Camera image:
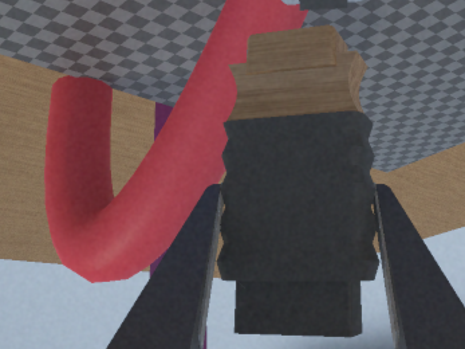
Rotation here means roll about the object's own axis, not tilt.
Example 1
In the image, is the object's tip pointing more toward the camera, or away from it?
away
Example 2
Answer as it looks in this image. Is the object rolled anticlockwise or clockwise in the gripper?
anticlockwise
